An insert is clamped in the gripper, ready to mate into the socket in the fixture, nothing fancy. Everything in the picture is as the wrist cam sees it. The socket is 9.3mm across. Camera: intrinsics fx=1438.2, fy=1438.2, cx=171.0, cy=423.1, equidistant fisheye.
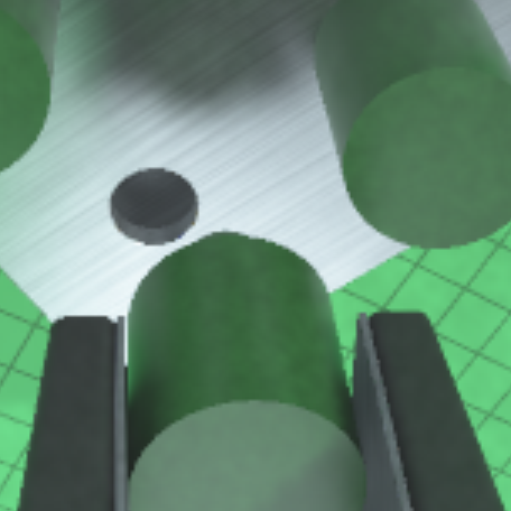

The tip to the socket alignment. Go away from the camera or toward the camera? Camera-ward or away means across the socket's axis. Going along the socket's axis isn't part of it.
away
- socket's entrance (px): [154, 207]
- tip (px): [224, 268]
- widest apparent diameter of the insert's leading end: 88 px
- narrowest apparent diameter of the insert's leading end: 73 px
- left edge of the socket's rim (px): [110, 210]
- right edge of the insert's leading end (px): [268, 265]
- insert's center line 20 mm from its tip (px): [238, 401]
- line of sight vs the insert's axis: 33°
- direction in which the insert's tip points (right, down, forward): [-0.03, -0.63, 0.78]
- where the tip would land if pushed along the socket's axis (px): [214, 169]
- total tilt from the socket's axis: 0°
